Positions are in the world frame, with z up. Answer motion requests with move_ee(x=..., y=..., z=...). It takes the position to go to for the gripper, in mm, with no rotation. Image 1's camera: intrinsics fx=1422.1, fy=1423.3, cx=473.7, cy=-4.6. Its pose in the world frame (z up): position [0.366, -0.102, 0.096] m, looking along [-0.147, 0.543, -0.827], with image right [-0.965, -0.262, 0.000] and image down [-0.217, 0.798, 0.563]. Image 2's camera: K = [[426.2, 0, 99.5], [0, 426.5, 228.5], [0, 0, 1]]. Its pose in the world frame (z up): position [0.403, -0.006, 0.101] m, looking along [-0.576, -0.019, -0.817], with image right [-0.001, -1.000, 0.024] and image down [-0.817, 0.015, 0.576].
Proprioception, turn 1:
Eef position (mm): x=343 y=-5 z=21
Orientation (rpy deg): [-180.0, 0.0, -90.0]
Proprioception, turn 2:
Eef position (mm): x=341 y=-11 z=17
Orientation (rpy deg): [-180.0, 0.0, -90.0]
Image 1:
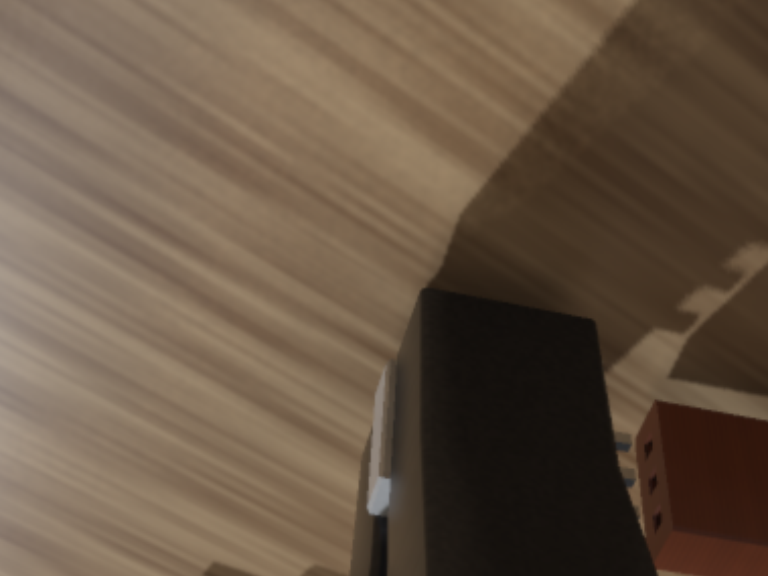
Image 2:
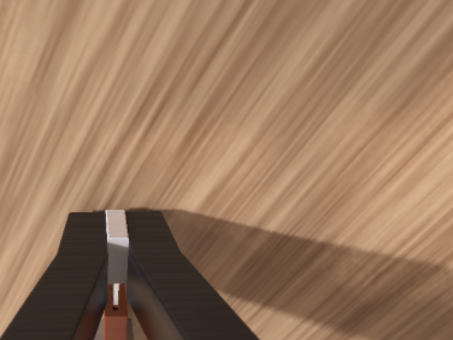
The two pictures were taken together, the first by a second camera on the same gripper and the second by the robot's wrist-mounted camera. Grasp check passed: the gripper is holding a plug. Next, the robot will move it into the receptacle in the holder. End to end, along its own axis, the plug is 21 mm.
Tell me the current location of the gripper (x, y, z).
x=341 y=-11 z=17
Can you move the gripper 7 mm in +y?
move_ee(x=341, y=-4, z=17)
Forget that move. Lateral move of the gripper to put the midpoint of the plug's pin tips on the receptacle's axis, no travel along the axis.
move_ee(x=341, y=-11, z=17)
